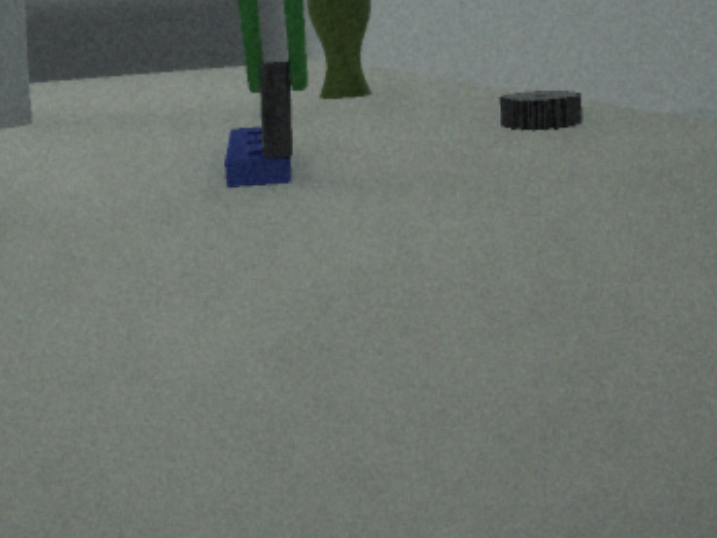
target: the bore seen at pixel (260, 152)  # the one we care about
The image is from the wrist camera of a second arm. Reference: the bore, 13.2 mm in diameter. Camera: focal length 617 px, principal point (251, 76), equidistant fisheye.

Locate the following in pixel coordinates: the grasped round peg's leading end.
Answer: (277, 155)

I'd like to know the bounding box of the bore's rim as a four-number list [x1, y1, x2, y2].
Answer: [245, 149, 275, 155]

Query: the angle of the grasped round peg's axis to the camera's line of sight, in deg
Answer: 81

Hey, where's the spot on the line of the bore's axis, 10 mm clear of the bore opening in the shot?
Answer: (258, 130)

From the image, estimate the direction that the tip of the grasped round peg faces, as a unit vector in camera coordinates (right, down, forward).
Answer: [0.04, 1.00, 0.03]

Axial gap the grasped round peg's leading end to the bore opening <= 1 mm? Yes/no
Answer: yes

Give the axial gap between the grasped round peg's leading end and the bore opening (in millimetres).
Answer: 1.0

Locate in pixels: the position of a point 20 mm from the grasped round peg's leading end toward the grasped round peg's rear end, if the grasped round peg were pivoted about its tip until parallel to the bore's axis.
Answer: (274, 107)

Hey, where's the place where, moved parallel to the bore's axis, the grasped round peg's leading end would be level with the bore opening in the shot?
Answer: (277, 157)

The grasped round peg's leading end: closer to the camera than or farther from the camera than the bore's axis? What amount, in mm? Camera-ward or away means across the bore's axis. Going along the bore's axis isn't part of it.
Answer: Can't tell exactly from this view: probably between 23.0 mm closer and 2.0 mm closer. I'd look again from closer, or from another side.

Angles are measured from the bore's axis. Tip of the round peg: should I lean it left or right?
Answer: Right.

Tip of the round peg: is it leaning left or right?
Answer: Left.

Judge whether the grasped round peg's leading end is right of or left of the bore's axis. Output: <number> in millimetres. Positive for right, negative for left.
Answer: 7.4

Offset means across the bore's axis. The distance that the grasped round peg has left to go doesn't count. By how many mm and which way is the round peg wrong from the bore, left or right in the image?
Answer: 7.4 mm right
